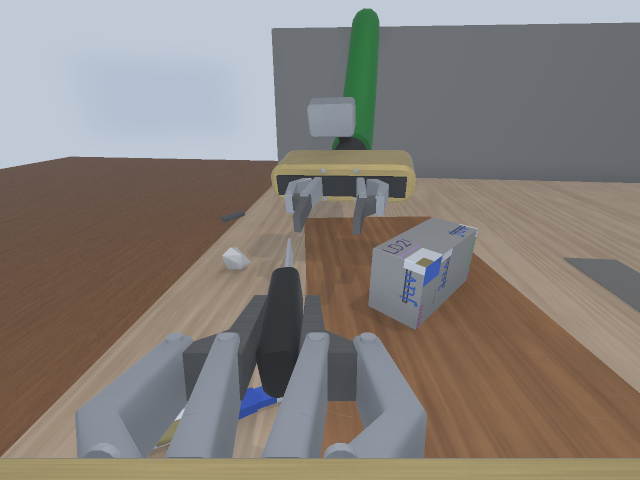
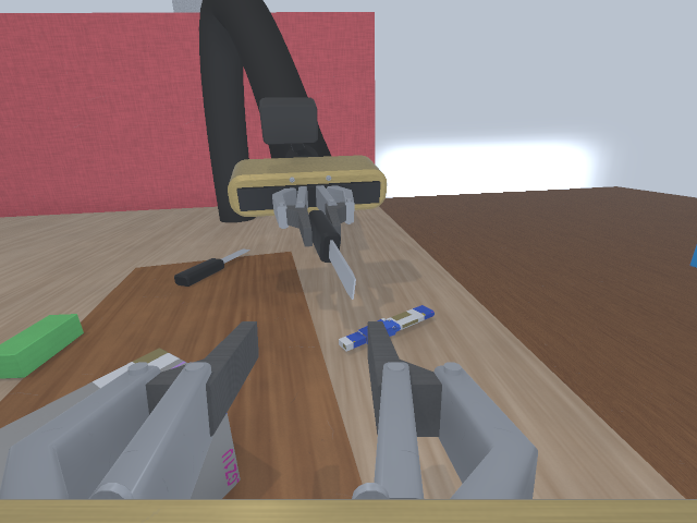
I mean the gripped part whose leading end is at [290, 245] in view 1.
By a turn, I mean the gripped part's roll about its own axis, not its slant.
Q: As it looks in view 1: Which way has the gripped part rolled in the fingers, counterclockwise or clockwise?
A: Counterclockwise

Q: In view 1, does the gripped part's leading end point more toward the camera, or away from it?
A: Away

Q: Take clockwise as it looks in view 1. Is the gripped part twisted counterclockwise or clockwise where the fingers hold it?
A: Counterclockwise
